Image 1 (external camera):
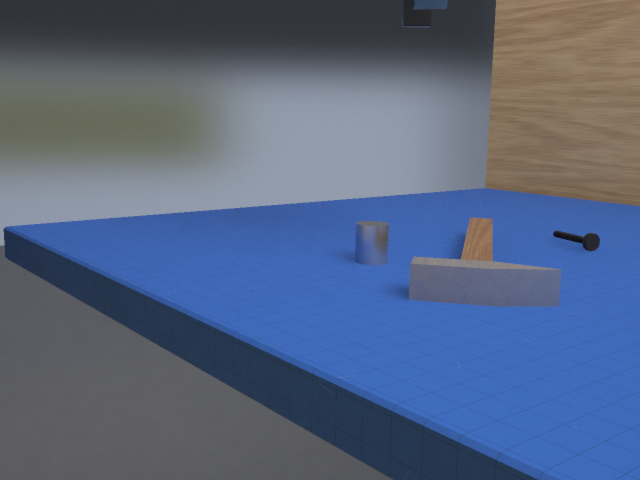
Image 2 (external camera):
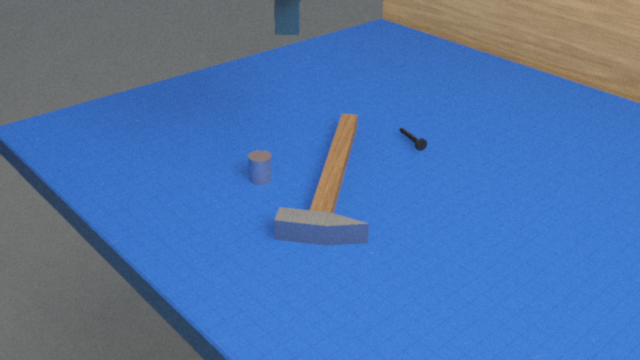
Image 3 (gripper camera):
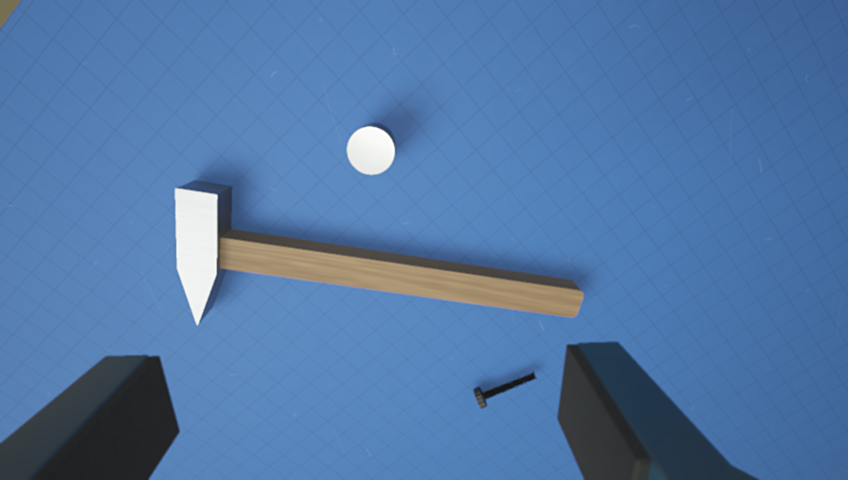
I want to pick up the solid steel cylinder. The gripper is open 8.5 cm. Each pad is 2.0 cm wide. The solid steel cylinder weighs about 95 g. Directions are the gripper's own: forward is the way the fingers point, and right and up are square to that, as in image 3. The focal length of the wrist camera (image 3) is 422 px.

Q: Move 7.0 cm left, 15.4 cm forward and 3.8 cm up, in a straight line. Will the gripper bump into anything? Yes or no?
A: Yes

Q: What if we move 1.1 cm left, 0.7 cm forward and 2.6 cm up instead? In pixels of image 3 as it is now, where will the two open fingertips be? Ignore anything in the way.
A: (111, 269) and (513, 260)

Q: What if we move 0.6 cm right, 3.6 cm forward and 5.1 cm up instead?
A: (224, 132) and (556, 127)

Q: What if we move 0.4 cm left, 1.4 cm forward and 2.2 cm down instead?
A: (200, 425) and (519, 415)

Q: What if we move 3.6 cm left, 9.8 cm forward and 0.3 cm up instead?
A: (203, 233) and (402, 229)

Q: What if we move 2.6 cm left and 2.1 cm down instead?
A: (79, 471) and (444, 458)

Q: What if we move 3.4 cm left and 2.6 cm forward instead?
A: (96, 331) and (408, 323)
